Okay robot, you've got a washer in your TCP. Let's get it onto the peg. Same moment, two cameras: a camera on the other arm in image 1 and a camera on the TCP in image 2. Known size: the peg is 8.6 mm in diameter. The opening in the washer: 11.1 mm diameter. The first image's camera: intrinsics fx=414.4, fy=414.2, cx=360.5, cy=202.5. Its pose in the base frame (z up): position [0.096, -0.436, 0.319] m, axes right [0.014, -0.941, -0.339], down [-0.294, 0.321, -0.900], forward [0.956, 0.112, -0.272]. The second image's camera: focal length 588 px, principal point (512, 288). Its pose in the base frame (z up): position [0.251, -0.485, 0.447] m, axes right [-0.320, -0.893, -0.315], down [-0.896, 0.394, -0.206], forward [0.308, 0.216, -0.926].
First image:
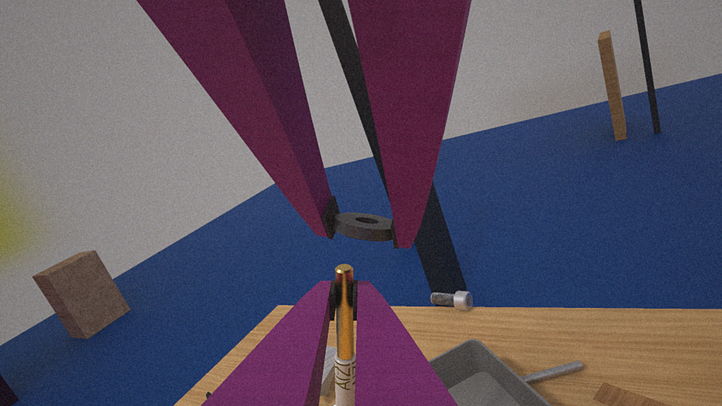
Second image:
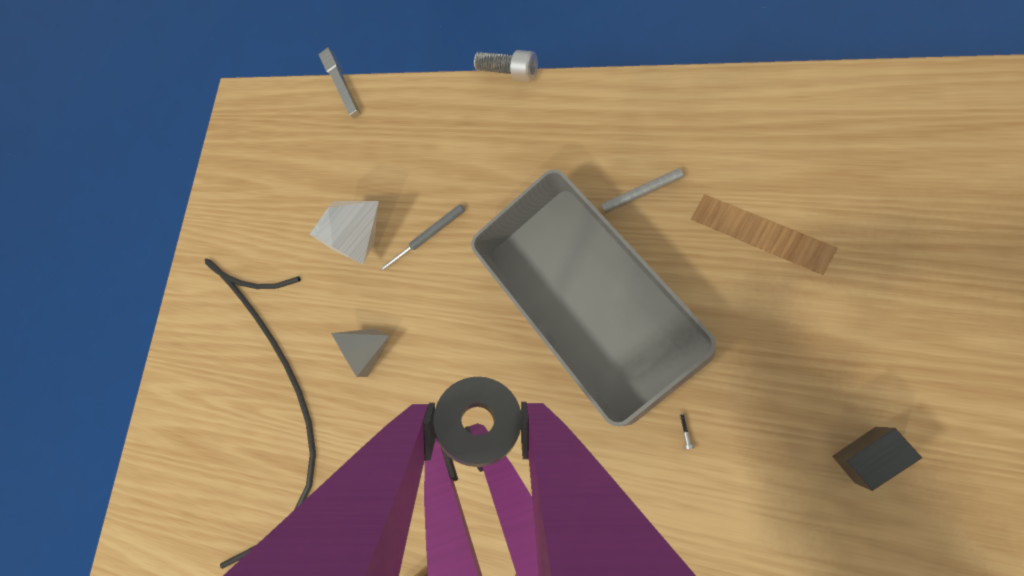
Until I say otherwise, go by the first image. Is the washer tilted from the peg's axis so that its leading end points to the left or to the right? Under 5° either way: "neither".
left

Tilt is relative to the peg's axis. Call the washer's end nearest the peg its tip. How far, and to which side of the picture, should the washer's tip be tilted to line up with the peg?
8° to the right

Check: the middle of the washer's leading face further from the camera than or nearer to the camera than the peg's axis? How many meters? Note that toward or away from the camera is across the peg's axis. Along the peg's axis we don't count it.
further, 0.001 m

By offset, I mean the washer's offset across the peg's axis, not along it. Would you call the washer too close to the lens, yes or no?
No

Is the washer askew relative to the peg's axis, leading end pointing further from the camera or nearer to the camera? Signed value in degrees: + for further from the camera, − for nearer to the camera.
-8

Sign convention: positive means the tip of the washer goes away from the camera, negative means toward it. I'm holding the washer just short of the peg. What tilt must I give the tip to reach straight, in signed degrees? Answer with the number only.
8

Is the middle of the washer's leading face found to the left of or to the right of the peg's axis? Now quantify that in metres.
right, 0.010 m

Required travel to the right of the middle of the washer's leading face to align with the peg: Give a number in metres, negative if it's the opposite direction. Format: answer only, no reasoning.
-0.010
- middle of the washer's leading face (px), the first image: (365, 231)
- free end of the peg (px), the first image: (344, 267)
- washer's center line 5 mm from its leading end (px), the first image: (366, 221)
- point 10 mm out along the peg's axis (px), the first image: (343, 247)
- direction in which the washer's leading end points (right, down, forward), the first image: [-0.13, 0.97, 0.18]
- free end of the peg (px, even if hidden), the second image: (454, 440)
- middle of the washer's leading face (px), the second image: (477, 422)
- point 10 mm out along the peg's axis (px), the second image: (452, 438)
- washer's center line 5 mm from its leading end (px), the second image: (478, 419)
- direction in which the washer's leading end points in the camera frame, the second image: [-0.09, 0.46, 0.88]
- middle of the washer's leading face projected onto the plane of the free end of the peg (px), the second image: (479, 426)
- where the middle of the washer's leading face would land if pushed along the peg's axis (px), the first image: (365, 265)
